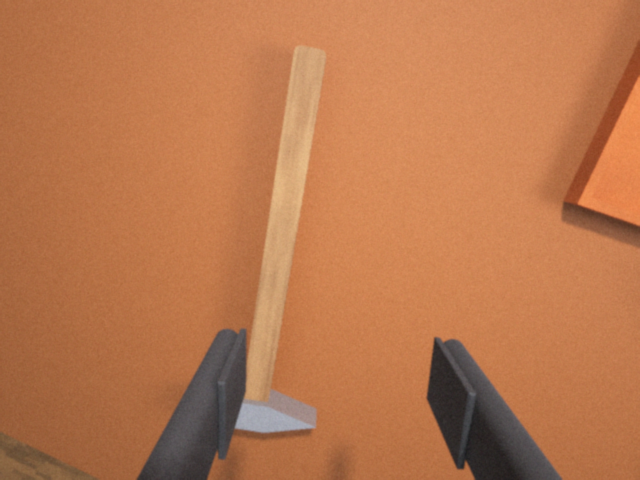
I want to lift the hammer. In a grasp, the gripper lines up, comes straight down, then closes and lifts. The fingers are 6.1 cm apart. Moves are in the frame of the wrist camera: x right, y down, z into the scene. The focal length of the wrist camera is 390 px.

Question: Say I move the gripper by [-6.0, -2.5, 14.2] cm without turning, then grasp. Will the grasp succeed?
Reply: No
